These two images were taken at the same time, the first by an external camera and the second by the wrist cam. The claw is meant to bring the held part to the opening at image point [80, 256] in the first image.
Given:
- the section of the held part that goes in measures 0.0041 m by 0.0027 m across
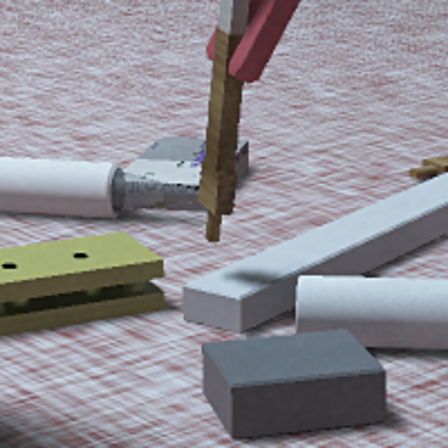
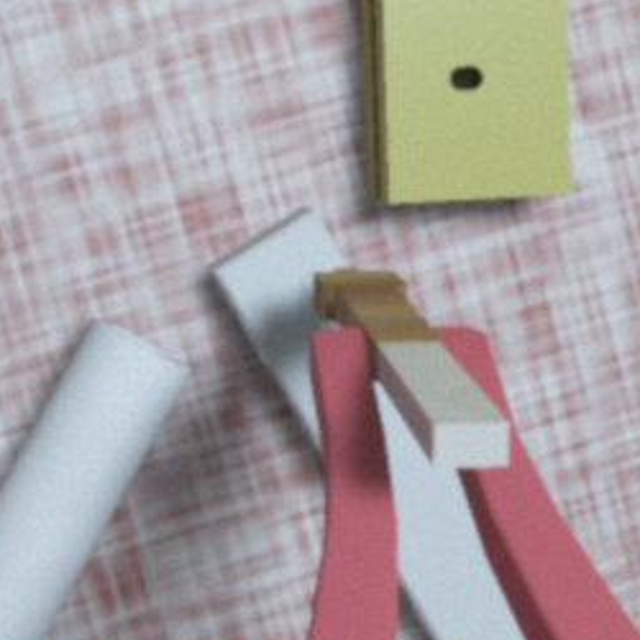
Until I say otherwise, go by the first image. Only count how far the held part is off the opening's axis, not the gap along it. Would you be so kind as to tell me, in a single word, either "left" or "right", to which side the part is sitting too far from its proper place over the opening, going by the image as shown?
right
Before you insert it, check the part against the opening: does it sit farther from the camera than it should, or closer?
Closer
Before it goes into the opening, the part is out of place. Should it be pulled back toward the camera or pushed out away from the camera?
Pushed out
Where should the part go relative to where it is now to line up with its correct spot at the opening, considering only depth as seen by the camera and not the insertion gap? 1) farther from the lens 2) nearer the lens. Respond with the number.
1
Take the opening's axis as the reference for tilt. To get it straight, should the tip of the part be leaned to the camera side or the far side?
Lean it 3° to the camera side.
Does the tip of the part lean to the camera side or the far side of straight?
It leans to the far side, by 3°.
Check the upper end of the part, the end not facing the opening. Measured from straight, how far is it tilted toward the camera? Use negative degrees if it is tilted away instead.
3°
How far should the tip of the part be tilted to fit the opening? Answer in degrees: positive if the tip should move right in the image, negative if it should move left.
+6°
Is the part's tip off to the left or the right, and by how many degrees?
The left, 6°
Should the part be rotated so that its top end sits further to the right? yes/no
no
